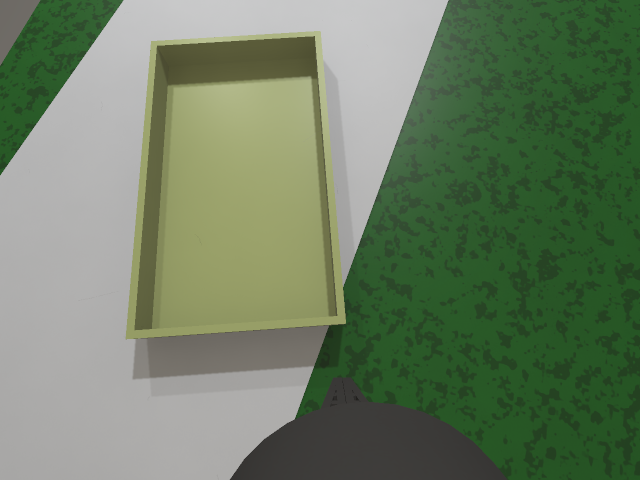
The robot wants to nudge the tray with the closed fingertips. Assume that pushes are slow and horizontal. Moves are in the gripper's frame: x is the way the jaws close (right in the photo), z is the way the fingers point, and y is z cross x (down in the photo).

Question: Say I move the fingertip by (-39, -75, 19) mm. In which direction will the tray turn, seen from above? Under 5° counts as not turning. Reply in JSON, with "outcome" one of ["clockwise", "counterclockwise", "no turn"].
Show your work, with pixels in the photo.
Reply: The push goes from (342, 384) to (270, 236).
In the photo, it goes mostly up.
The center of mass is at (242, 176). Projected to the push's height, it's at (240, 172).
The push's line passes through the center of mass.
Pushing up, through the center of mass, slides it with almost no turn.
Answer: {"outcome": "no turn"}

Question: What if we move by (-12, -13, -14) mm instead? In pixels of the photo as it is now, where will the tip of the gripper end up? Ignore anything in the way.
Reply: (317, 367)

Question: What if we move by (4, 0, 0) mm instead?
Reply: (350, 384)

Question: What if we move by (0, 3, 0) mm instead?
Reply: (342, 390)
